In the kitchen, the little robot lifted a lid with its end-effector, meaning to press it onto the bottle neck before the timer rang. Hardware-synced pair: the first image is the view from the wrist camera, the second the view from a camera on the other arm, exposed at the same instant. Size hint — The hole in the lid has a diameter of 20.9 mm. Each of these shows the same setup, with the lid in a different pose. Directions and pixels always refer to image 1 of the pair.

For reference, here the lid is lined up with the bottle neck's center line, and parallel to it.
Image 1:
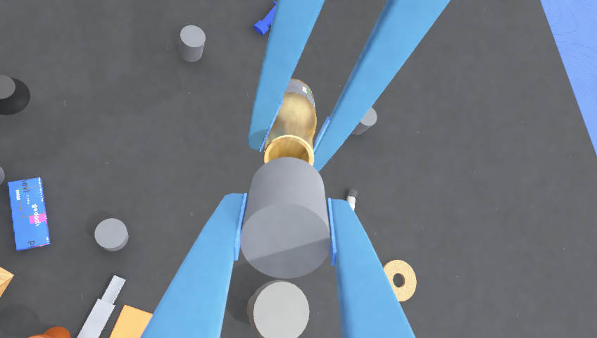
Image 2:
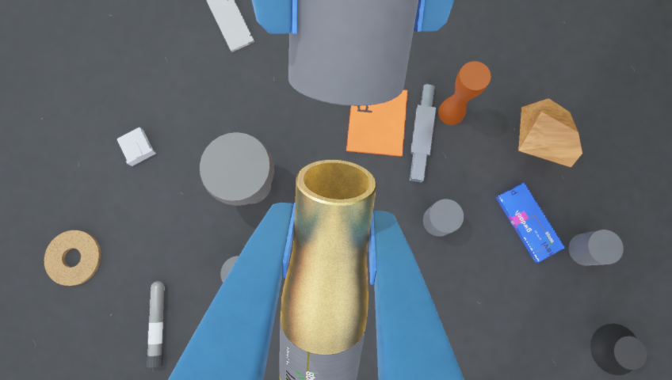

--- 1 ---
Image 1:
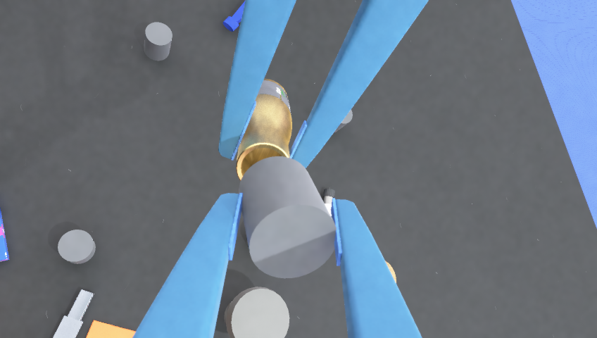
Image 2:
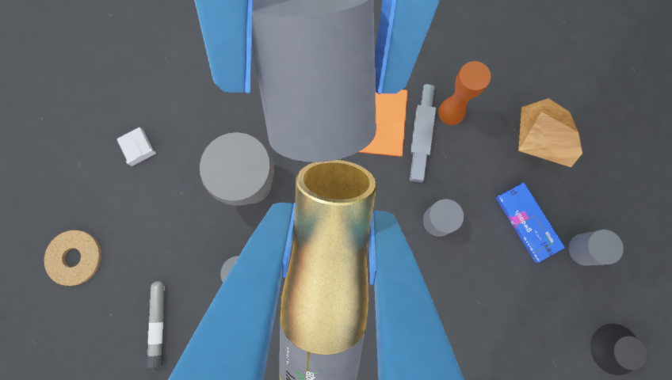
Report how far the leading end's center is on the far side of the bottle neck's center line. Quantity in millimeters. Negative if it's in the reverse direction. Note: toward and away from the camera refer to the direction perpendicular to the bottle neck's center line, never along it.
1.7
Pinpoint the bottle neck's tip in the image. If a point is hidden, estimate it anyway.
(263, 168)

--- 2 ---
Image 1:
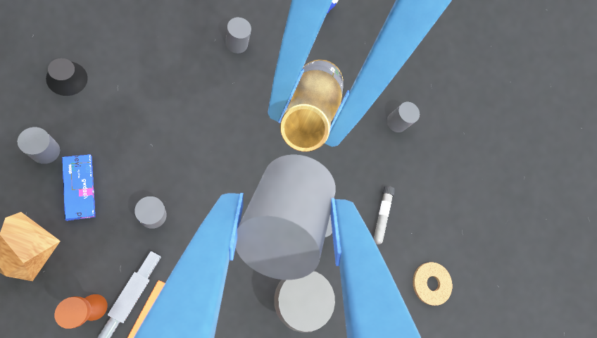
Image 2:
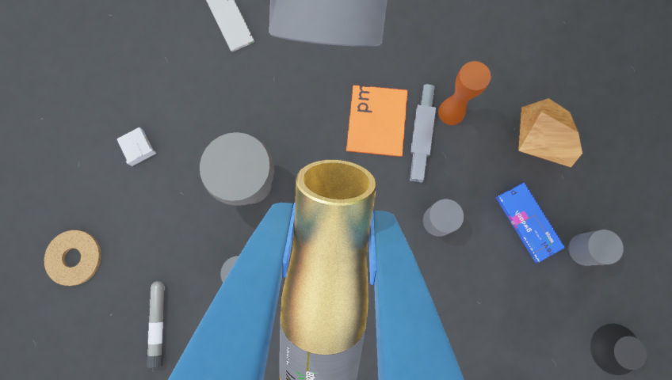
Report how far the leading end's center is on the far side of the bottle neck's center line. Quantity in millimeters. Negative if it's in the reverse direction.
8.0
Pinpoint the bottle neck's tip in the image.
(304, 128)

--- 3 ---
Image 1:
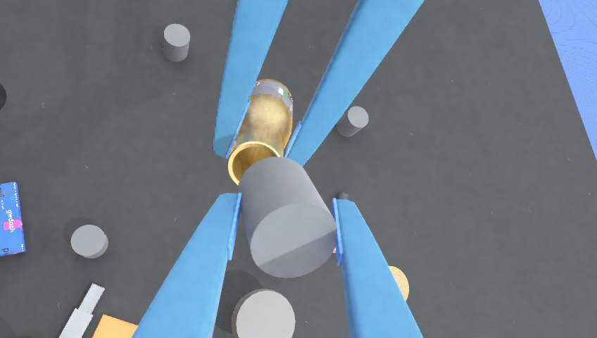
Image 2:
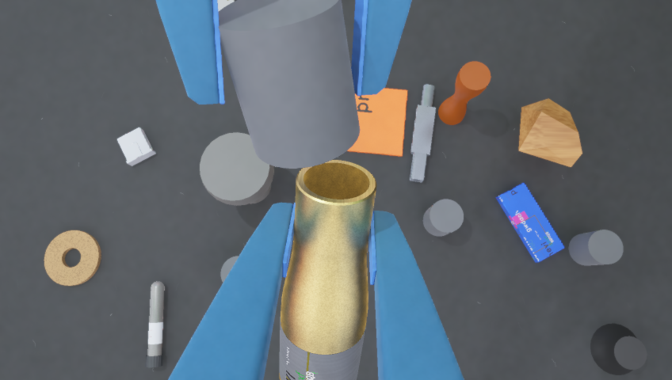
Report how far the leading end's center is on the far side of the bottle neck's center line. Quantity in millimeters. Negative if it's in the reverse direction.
1.6
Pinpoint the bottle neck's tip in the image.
(254, 167)

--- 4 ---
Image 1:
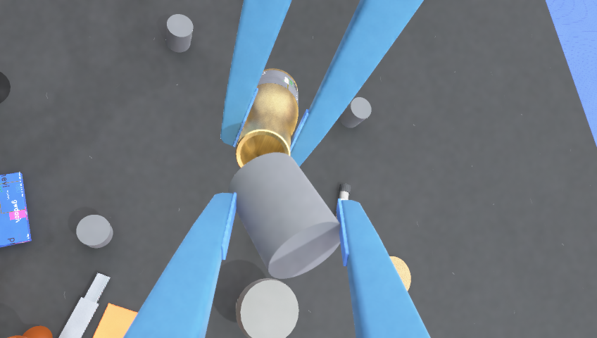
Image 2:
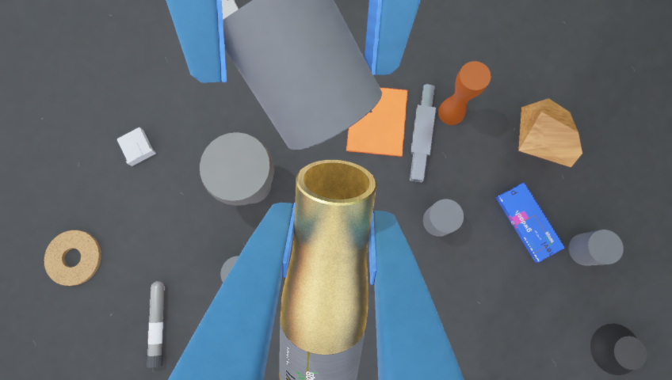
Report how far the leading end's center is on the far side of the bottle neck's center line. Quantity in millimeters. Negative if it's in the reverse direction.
1.7
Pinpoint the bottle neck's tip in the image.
(262, 155)
